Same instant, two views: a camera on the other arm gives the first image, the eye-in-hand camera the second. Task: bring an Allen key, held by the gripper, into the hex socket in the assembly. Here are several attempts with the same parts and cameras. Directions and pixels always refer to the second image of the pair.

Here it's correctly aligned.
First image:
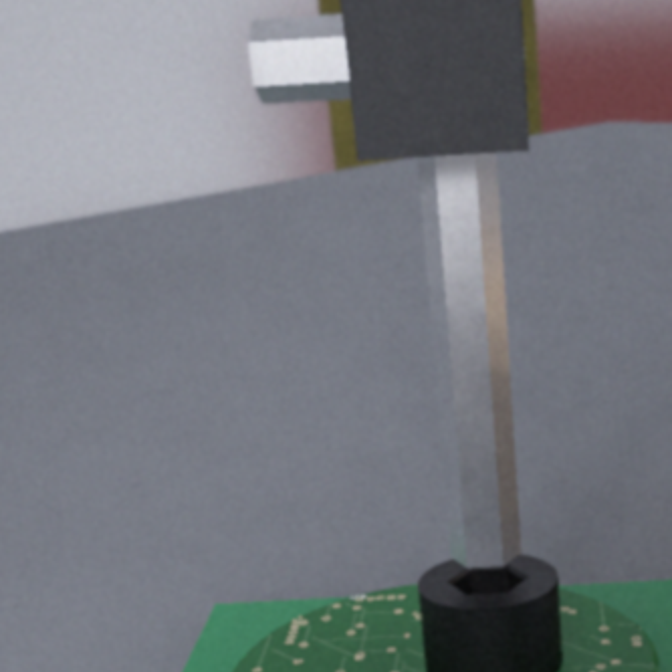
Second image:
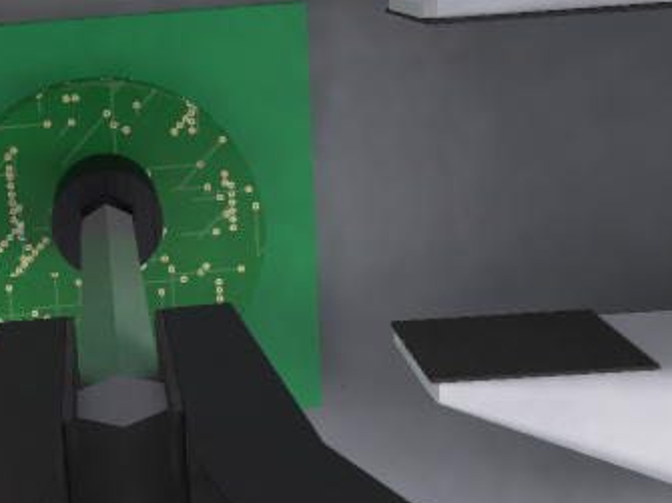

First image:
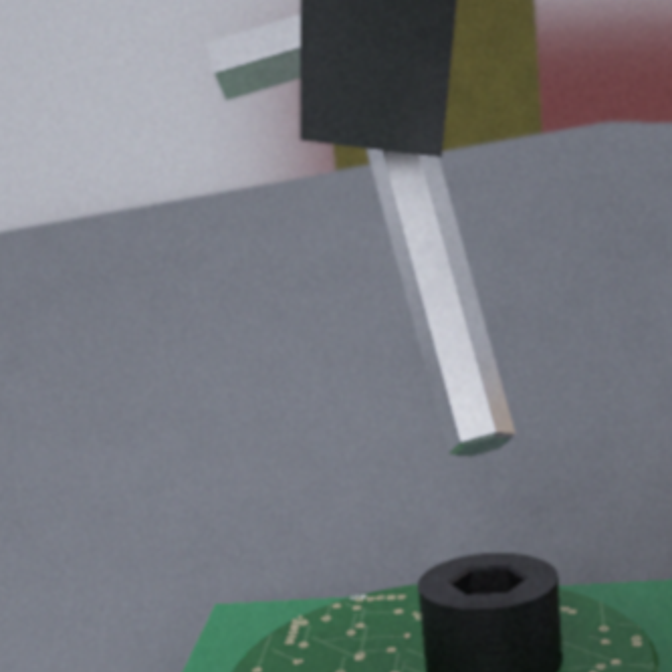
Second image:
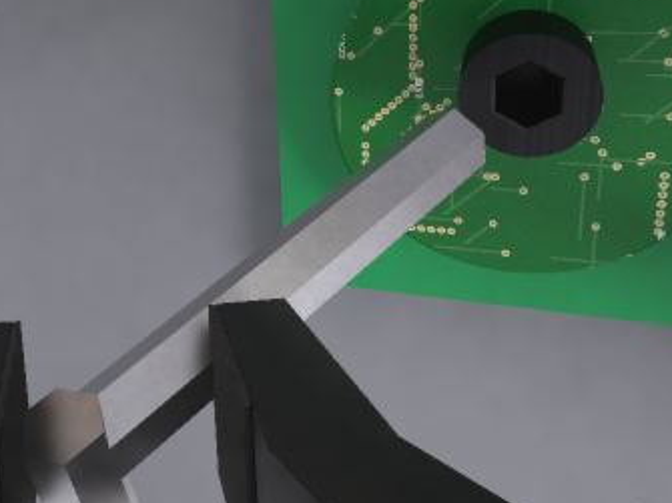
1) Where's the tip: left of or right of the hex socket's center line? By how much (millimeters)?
6.7 mm left

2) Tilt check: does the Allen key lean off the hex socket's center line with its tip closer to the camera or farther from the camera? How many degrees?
14° closer
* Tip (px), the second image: (458, 136)

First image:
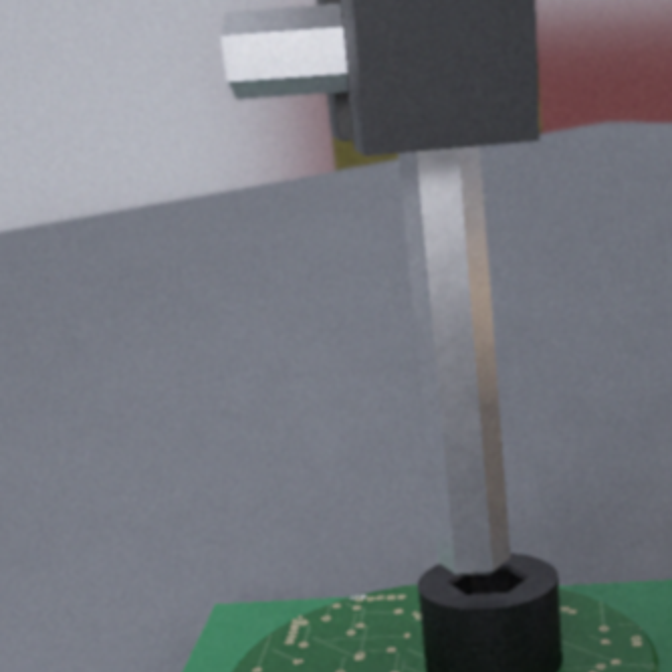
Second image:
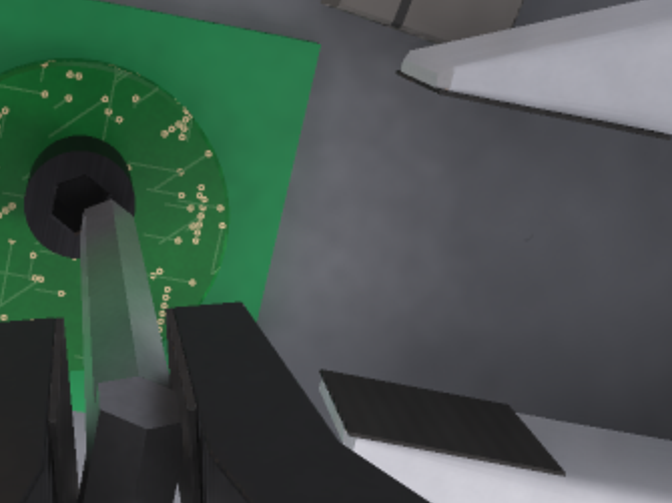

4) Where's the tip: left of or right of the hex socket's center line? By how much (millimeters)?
3.4 mm right

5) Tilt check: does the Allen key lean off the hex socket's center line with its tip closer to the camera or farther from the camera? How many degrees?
1° closer

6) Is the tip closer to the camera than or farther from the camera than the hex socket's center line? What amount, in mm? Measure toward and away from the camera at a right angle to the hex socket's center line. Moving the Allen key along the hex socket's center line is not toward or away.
1.8 mm farther
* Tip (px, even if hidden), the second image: (106, 225)
